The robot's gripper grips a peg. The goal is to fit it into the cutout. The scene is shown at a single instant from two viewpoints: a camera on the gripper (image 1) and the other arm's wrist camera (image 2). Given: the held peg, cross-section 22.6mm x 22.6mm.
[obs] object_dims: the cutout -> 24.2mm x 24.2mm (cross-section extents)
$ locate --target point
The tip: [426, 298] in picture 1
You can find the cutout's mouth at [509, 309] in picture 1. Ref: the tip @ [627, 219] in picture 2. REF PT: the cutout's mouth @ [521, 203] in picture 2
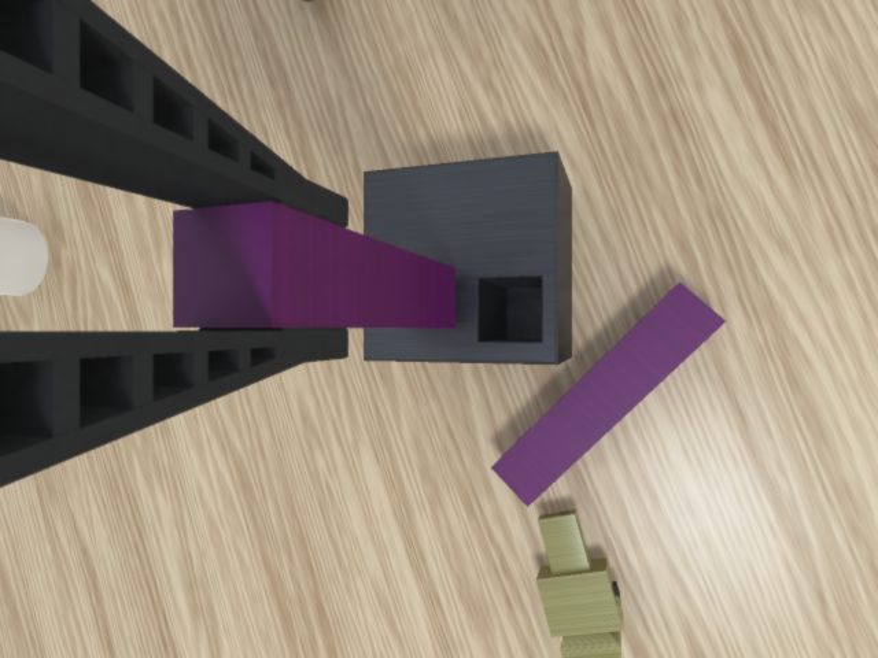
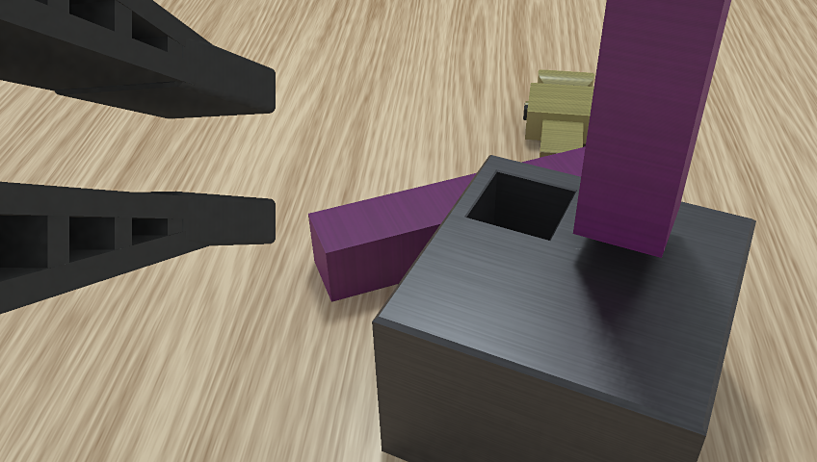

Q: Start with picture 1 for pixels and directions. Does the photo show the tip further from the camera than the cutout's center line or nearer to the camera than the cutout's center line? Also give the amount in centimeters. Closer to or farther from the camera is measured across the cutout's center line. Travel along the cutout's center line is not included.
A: further, 3.05 cm
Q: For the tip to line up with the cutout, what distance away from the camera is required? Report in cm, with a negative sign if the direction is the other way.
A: -3.05
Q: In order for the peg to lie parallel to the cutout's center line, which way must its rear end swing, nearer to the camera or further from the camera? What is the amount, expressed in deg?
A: 0.0°
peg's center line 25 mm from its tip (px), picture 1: [401, 294]
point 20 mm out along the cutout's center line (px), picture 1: [497, 307]
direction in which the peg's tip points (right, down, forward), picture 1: [0.33, 0.00, 0.95]
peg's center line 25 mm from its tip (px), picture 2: [643, 139]
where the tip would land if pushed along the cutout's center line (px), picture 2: [623, 240]
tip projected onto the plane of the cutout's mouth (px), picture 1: [433, 299]
